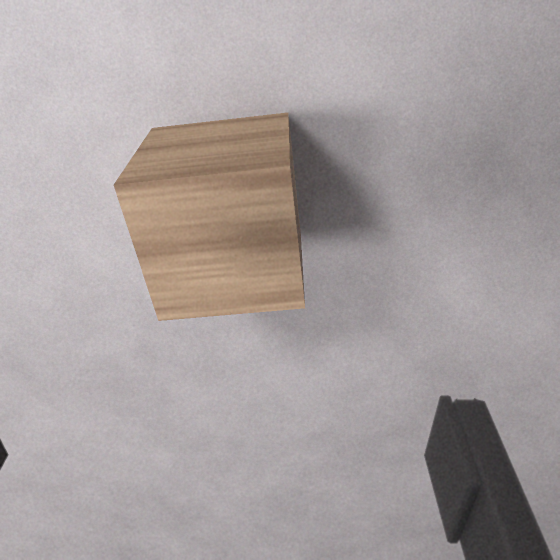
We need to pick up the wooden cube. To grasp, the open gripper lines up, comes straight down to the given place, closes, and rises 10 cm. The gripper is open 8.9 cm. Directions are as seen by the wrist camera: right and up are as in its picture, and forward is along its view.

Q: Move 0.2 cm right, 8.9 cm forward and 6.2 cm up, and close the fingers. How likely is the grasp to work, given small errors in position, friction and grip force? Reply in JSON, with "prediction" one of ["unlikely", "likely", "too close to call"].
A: {"prediction": "likely"}
